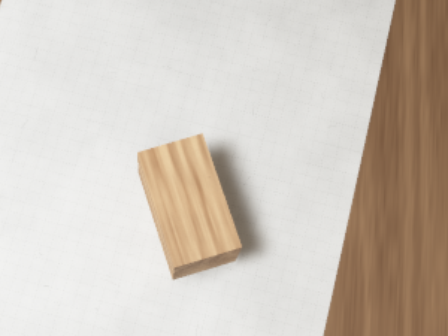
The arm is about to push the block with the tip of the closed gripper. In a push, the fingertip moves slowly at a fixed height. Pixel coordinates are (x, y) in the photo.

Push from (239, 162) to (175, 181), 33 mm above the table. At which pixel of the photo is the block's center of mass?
(187, 208)

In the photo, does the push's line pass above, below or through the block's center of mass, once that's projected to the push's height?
Above it

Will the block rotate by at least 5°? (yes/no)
yes
